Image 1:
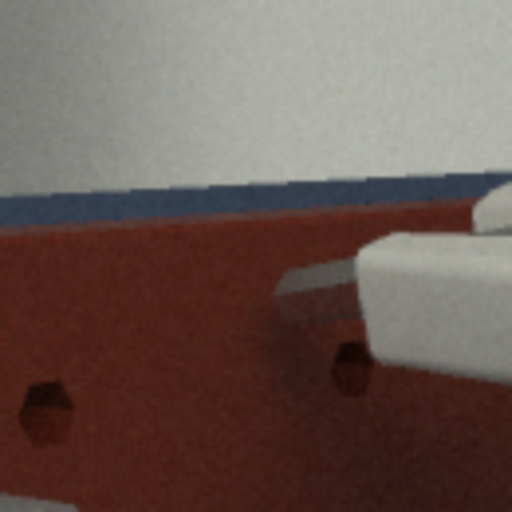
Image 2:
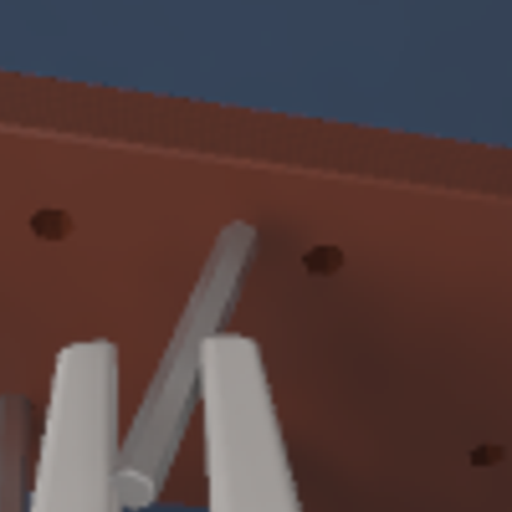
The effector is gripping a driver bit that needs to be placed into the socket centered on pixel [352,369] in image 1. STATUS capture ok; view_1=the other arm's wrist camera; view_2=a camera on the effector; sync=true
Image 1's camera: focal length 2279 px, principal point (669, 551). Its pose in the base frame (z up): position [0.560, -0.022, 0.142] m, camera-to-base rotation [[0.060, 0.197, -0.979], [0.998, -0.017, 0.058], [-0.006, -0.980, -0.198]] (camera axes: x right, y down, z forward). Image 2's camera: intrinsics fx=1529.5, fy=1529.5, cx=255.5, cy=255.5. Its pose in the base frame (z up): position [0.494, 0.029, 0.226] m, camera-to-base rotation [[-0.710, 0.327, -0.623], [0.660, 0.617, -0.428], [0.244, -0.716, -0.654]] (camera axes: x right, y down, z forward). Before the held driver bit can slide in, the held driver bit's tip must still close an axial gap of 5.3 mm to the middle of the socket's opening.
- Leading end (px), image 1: (297, 298)
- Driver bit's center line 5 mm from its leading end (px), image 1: (330, 292)
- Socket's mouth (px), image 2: (324, 260)
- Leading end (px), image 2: (241, 237)
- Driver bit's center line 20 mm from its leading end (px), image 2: (193, 347)
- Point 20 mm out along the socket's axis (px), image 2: (346, 403)
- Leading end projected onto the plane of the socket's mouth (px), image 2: (237, 201)
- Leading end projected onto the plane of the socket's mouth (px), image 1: (242, 294)

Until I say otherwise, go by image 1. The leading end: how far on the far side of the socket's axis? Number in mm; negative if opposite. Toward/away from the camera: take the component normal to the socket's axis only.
-11.8

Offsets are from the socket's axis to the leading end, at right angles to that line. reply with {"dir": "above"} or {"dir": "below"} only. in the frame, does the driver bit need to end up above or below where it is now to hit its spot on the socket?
{"dir": "below"}

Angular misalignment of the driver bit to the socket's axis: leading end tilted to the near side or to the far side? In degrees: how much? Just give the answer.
Far side, 19.9°

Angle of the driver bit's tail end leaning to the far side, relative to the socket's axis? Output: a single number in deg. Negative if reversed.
-19.9

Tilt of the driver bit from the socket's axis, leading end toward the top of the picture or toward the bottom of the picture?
Down

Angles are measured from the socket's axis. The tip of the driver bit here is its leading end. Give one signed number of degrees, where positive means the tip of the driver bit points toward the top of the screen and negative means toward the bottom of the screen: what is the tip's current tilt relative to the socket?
-5.8

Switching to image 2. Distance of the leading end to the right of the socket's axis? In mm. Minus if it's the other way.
-8.1

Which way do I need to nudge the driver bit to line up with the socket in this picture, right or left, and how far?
Right, 8.1 mm
